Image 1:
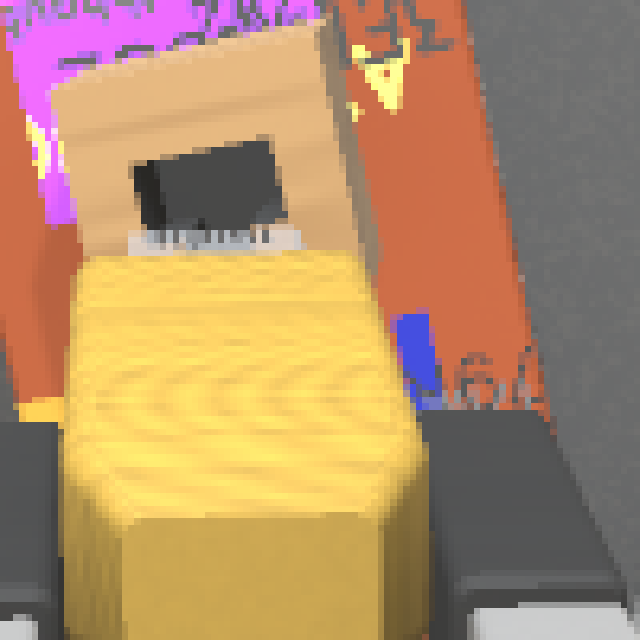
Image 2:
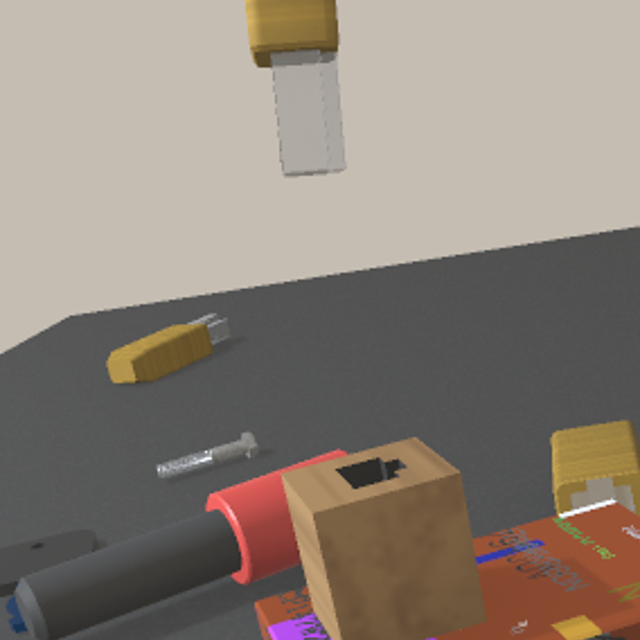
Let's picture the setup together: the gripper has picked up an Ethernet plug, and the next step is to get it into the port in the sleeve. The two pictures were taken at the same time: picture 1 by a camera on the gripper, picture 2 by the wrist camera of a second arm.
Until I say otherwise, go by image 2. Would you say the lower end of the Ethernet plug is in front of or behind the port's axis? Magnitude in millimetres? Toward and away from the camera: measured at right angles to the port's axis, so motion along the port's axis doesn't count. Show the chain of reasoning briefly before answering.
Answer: Tip at (306, 173), port at (366, 472)
Gap along the axis ≈ 42.9 mm
Pushed straight in, it lands at (366, 463)
Its miss has a component of 9.4 px away from the viewer
Scale that way ≈ 1.93 px/mm
Offset = 9.4 / 1.93 = 4.9 mm
Final answer: 4.9 mm behind

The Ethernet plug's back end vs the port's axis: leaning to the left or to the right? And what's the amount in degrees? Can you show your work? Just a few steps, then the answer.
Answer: Tip at (306, 173)
20 mm back along its center line: (291, 16)
If it were straight, that would be at (273, 17)
The difference has a component of 17.6 px to the right
At about 7.41 px/mm, that's 17.6 / 7.41 = 2.4 mm
Its back end leans asin(2.4 / 20) = 7° that way, so its tip points to the left
Final answer: 7° right

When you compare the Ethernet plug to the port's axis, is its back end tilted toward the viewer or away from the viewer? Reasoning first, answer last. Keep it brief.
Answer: If it were straight, the Ethernet plug would be seen about 85° from end-on
It's seen about 93° from end-on
Its back end leans 93 - 85 = 8° away from the viewer, so its tip points toward the viewer
Final answer: away

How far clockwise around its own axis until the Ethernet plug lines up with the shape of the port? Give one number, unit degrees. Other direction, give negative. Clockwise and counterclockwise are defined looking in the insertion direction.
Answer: -11
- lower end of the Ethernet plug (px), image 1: (213, 275)
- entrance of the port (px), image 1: (208, 192)
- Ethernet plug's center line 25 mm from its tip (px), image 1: (227, 392)
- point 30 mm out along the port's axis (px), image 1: (165, 243)
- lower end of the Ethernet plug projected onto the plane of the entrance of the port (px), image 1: (265, 195)
